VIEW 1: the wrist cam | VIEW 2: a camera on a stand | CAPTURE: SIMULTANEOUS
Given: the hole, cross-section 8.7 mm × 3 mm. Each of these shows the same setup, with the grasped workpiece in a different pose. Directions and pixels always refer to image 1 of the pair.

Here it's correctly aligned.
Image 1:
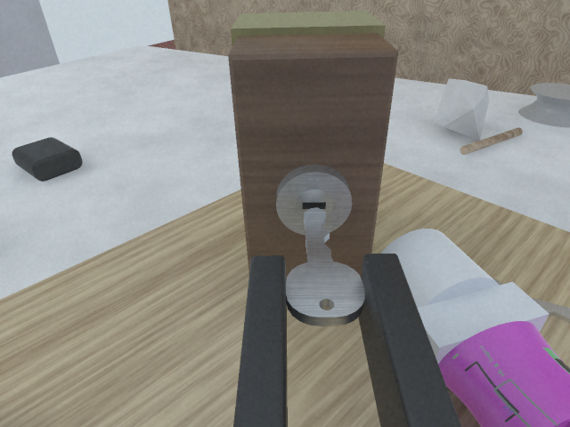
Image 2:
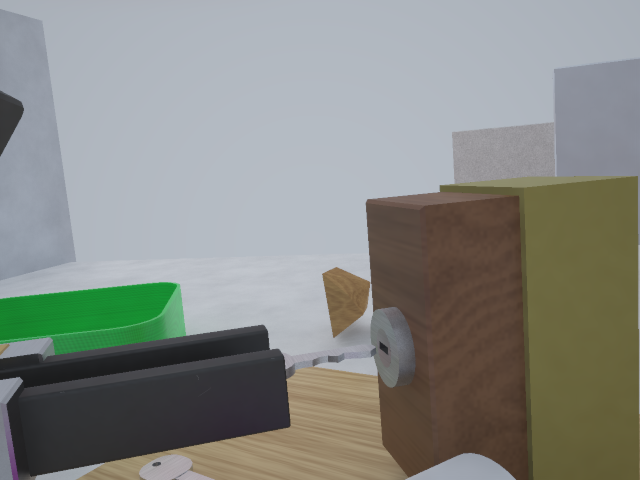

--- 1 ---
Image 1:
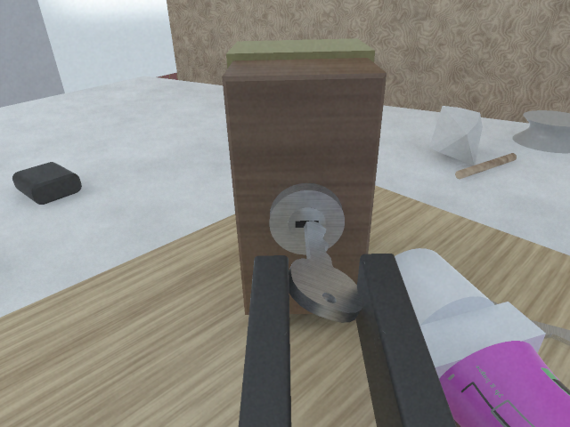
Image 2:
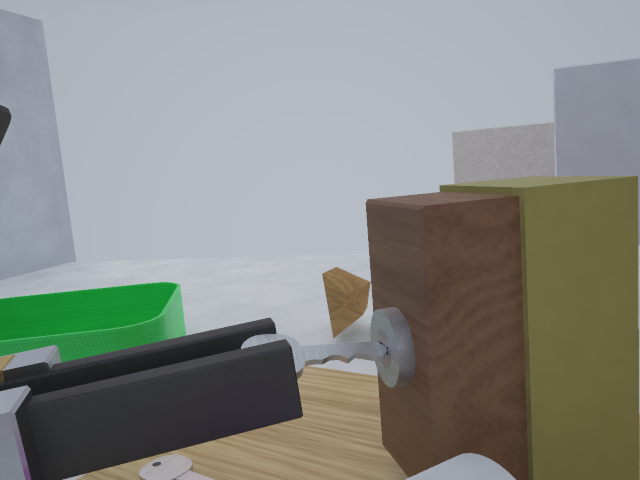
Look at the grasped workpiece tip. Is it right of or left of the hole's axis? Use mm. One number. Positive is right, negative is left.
2.8

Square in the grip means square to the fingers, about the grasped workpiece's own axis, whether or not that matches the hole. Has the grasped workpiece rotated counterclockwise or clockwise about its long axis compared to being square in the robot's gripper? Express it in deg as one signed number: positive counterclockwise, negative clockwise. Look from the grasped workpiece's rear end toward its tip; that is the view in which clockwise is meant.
-24

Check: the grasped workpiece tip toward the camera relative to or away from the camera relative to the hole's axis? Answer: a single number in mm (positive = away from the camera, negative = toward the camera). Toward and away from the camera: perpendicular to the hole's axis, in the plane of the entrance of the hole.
0.4
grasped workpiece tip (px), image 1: (314, 224)
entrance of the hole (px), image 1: (307, 224)
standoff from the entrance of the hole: 0.3 mm

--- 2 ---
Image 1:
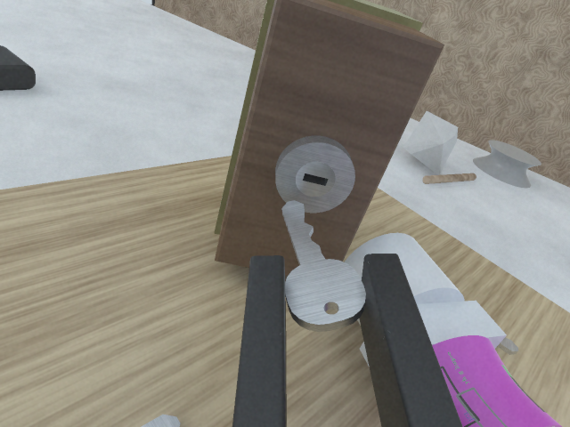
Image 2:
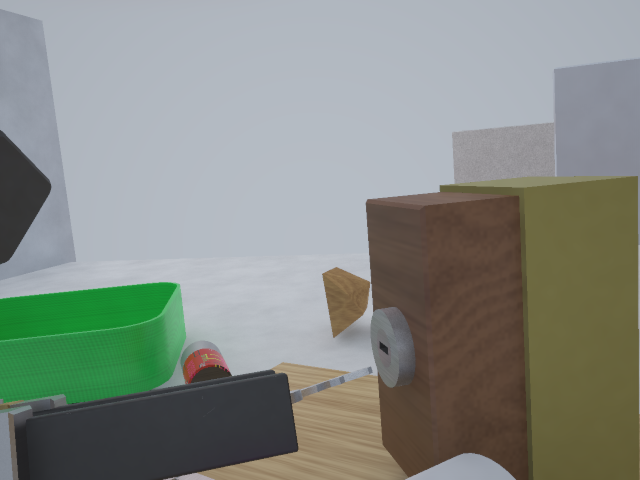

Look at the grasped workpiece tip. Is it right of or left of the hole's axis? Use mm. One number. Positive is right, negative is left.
-9.5

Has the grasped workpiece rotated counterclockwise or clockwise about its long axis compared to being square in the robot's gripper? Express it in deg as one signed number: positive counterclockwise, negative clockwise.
4

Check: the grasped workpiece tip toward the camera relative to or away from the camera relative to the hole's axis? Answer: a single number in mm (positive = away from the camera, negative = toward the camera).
6.5
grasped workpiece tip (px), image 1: (291, 203)
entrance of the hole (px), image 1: (315, 179)
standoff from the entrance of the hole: 3.6 mm

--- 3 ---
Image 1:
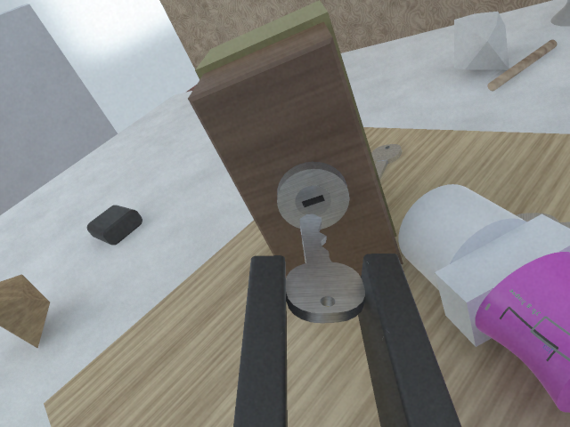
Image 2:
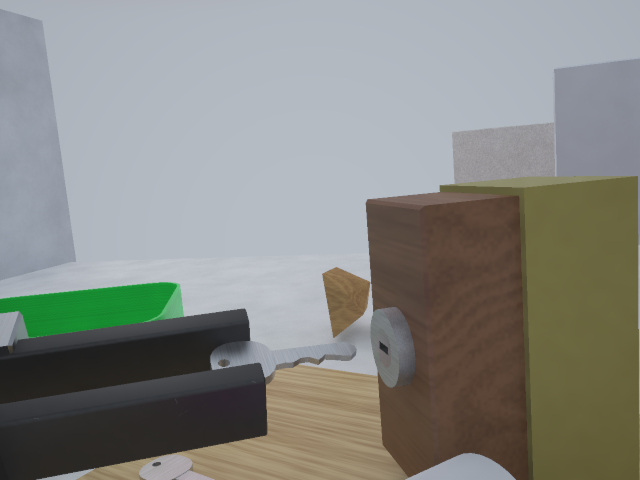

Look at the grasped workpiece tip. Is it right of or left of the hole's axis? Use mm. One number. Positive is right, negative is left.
-1.8

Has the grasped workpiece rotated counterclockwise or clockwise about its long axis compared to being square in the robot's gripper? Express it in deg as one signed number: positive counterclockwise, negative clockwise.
0

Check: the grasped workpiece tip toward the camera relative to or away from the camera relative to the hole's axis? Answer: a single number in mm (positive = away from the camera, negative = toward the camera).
0.2
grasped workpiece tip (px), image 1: (310, 217)
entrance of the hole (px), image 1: (313, 201)
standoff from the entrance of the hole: 10.2 mm

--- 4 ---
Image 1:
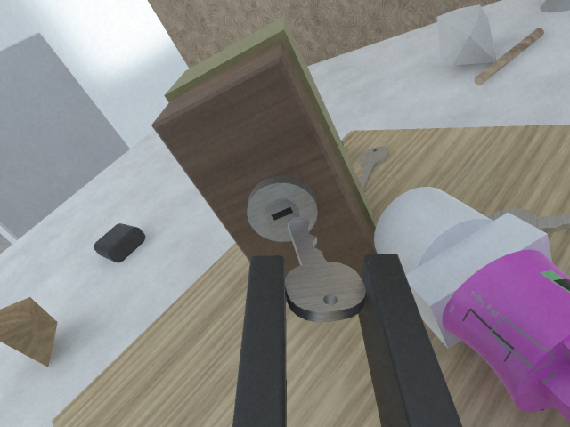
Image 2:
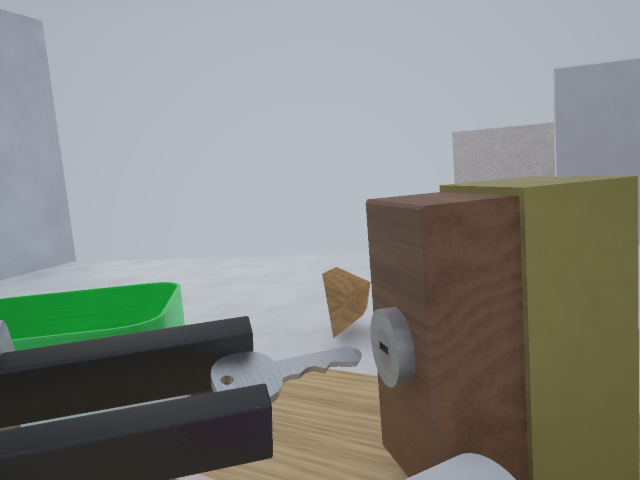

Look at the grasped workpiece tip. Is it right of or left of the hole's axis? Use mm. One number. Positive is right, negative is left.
5.7

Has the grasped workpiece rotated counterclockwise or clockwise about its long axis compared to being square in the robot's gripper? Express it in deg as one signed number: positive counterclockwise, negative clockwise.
0

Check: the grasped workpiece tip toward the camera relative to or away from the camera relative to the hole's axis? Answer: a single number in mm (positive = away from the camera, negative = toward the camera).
-4.6
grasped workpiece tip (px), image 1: (297, 220)
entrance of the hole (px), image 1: (282, 213)
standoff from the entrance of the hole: 11.4 mm

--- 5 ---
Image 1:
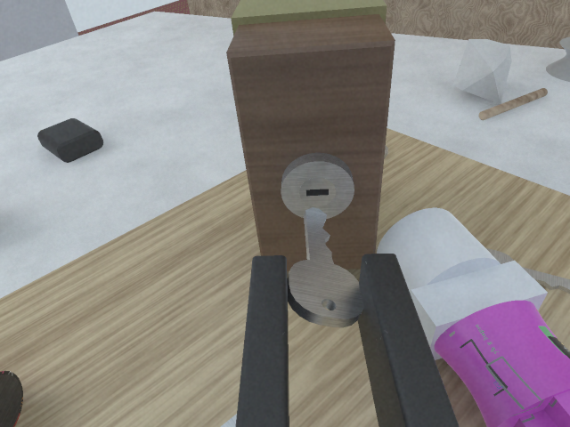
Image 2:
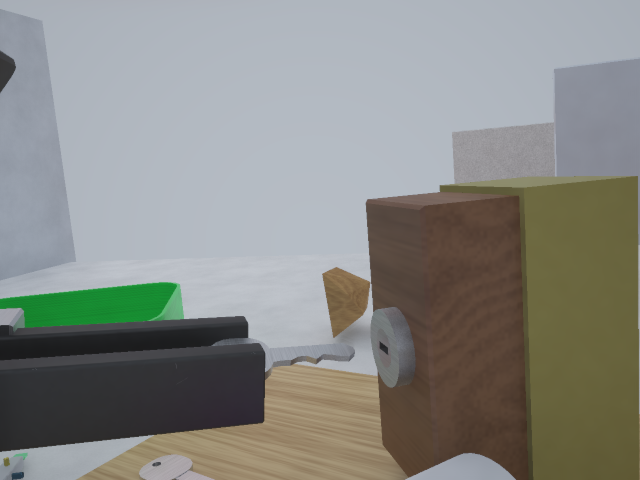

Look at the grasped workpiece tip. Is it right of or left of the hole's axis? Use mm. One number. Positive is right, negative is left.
-1.3

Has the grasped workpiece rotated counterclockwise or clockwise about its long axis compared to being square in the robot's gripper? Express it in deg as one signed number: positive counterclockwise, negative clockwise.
-16

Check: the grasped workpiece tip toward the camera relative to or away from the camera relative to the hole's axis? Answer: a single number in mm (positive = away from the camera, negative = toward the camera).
0.0
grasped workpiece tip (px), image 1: (314, 210)
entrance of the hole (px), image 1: (317, 192)
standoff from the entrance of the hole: 11.0 mm
